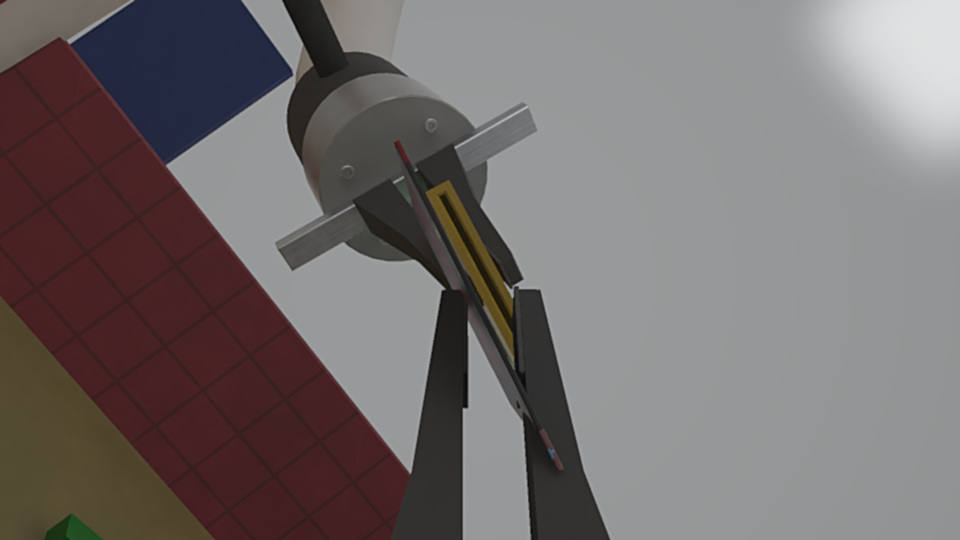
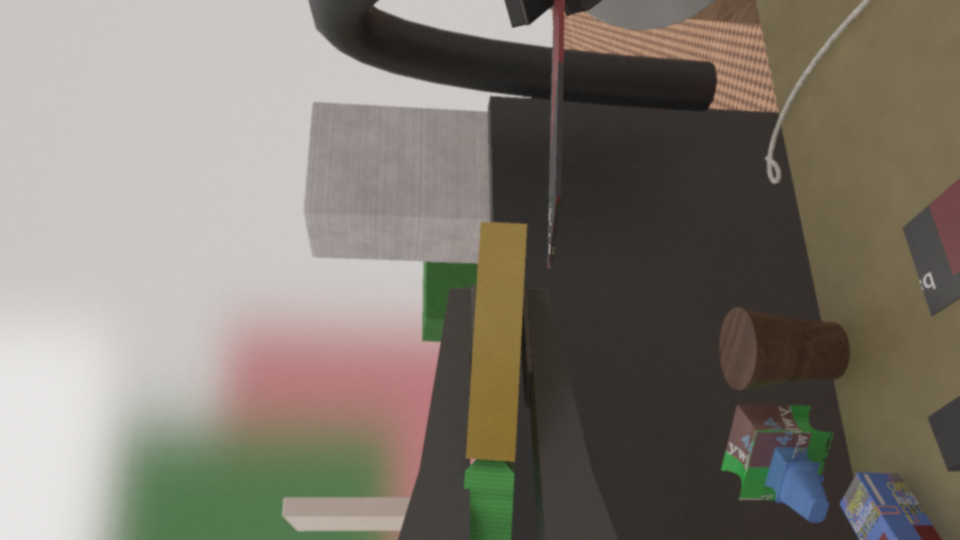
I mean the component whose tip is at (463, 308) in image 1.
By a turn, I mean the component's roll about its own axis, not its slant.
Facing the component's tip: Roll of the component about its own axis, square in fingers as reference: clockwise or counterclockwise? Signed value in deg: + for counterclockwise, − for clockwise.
-26
